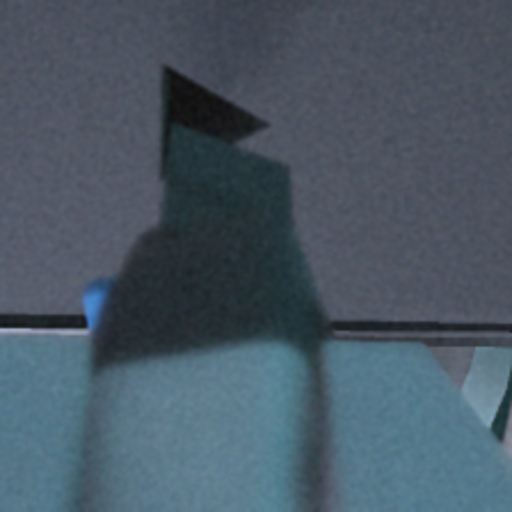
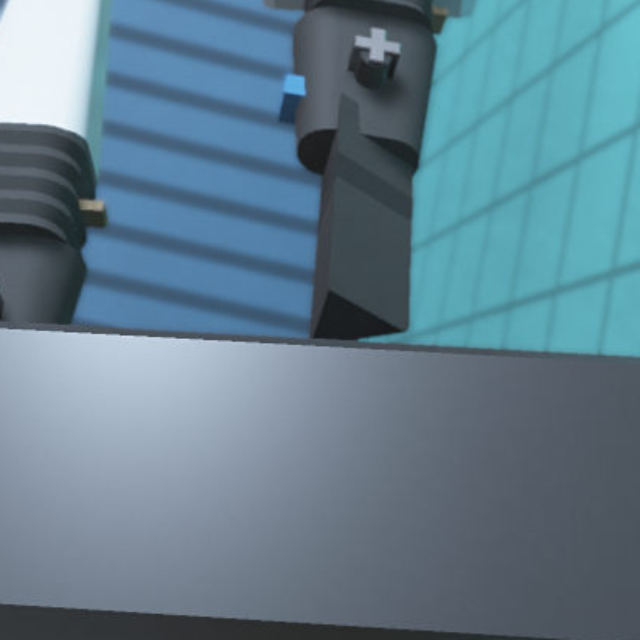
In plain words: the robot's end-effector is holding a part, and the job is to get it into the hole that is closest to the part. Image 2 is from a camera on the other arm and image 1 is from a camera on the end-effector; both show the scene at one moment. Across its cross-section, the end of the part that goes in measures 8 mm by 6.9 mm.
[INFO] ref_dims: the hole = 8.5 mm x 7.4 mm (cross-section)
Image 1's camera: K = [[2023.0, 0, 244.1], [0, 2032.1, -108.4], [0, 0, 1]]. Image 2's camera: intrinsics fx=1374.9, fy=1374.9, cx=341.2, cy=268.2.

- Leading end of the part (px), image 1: (219, 175)
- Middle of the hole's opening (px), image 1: (197, 122)
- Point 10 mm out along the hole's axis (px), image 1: (195, 180)
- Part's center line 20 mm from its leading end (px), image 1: (213, 290)
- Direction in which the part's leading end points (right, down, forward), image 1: [0.00, -0.18, 0.98]
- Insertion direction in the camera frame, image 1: [-0.01, -0.26, 0.97]
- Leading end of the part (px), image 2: (348, 323)
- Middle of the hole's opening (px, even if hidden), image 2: (318, 436)
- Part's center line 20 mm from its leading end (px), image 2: (360, 123)
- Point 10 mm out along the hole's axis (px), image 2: (328, 313)
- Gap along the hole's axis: 9 mm
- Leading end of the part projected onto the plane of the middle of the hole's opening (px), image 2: (340, 438)
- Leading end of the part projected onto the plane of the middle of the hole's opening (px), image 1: (219, 121)
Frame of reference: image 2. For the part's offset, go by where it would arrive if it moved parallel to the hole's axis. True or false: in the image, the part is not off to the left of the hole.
True
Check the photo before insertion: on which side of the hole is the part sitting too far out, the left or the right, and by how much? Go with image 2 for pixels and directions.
The right, 2 mm
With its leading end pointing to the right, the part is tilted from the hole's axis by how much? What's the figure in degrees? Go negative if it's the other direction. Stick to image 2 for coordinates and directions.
+0.6
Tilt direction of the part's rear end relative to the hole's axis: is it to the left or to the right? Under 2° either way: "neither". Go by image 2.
neither
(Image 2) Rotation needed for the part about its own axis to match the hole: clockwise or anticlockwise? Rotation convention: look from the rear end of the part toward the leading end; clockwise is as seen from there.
Clockwise
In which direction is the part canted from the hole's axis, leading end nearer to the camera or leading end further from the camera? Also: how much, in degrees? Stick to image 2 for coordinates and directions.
4.8° nearer
